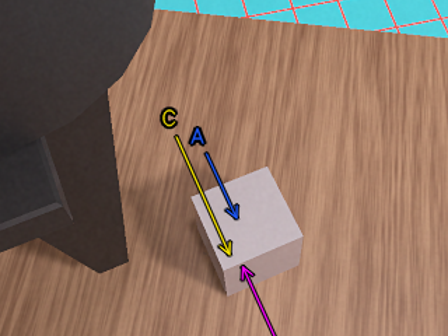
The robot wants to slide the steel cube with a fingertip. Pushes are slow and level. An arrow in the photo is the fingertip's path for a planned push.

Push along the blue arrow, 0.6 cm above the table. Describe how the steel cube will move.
It slides along with almost no turn.
